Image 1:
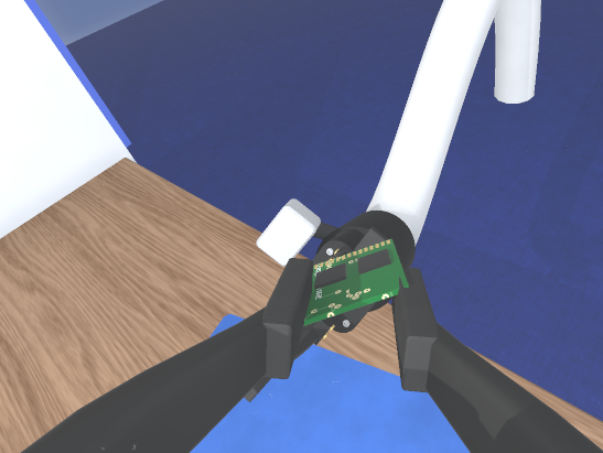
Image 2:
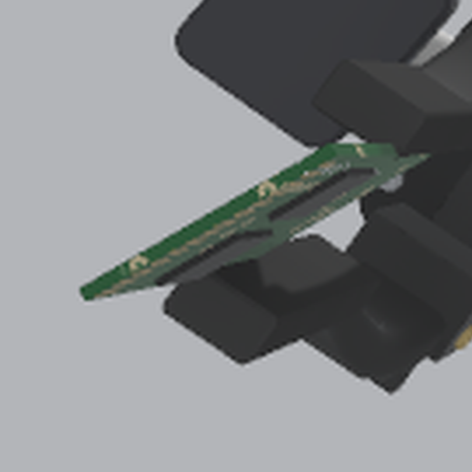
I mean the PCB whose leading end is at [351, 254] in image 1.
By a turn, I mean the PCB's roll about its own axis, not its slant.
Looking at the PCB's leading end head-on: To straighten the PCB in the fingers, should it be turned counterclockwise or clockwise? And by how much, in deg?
Counterclockwise, 24 degrees
